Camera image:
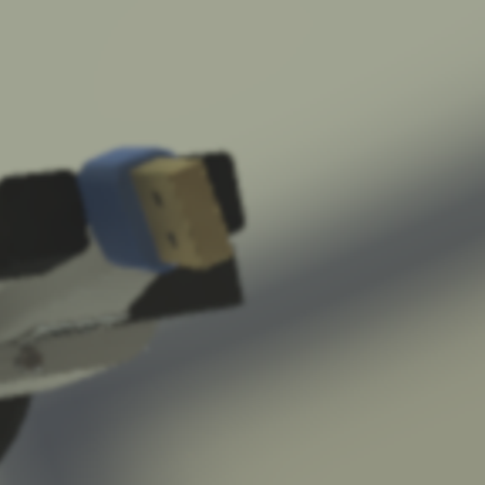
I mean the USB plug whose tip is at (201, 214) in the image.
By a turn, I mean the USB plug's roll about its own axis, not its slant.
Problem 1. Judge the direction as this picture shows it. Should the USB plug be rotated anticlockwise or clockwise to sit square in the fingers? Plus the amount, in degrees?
Clockwise, 16°
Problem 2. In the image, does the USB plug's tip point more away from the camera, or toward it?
Toward
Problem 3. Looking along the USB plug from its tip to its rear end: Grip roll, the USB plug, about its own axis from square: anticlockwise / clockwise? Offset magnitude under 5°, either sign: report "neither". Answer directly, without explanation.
Anticlockwise
